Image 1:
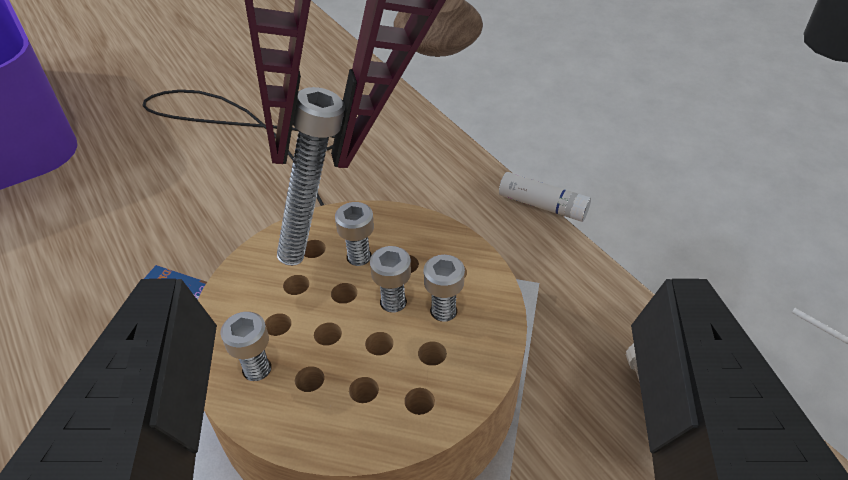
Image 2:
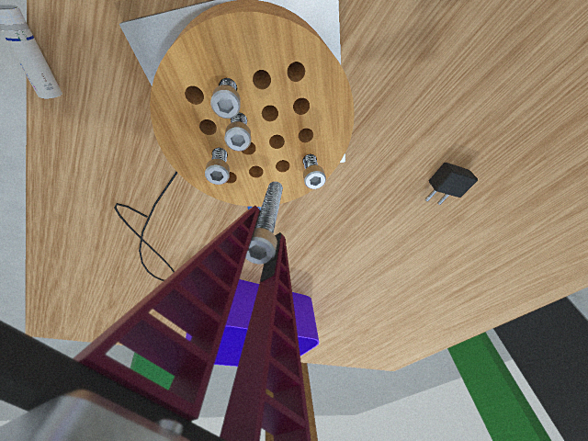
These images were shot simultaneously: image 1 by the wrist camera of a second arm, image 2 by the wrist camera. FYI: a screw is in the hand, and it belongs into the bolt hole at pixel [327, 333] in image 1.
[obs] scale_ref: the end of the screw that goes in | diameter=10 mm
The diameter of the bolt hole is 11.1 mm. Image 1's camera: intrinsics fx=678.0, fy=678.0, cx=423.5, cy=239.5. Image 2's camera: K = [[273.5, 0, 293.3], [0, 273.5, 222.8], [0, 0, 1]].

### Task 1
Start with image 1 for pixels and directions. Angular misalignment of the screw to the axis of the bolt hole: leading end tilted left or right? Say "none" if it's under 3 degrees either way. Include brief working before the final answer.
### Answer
Leading end at (290, 256)
50 mm back along its center line: (311, 146)
If it were straight, that would be at (264, 148)
The difference has a component of 46.3 px right
At about 3.23 px/mm, that's 46.3 / 3.23 = 14.3 mm
Its back end leans asin(14.3 / 50) = 17° that way, so its leading end points left
Answer: left

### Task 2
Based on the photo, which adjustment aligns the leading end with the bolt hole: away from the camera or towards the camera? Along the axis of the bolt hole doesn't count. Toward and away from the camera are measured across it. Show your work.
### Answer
Image 1: leading end at (290, 256), bolt hole at (327, 333)
Image 2: leading end at (275, 187), bolt hole at (276, 141)
Let g be the gap along the axis, d the offset away from image 1's camera, and s the offset to the right in image 1
s ≈ -7.6 mm
In image 1 it looks 30.2 mm out along the axis: 0.6 g + 0.8 d + 0.02 s = 30.2
In image 2 it looks -5.2 mm across the axis (right is positive): -0.83 d - 0.56 s = -5.2
Solving: g = 35.4 mm, d = 11.4 mm
Answer: towards

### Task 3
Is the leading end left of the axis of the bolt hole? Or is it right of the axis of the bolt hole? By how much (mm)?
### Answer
7.6 mm left
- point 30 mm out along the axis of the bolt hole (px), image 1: (318, 284)
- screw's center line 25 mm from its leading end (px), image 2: (270, 206)
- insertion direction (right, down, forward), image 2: [-0.12, -0.71, 0.69]
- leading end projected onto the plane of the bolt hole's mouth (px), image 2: (272, 158)
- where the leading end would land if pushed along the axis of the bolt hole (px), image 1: (303, 316)

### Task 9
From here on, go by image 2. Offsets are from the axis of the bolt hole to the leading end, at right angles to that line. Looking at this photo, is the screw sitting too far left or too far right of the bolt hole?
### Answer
It's sitting too far left.
